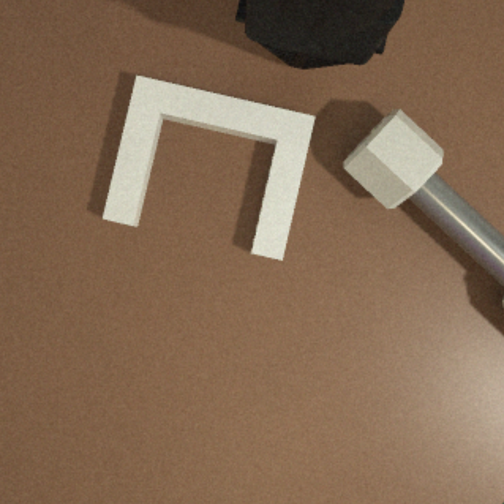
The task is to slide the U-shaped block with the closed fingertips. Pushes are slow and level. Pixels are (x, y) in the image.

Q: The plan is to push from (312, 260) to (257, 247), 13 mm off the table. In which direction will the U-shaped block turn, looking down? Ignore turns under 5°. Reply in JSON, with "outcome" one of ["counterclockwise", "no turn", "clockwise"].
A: {"outcome": "clockwise"}

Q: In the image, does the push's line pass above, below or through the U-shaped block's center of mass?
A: Below it

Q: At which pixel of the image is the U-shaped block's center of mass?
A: (213, 153)

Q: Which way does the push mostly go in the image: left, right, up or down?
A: left
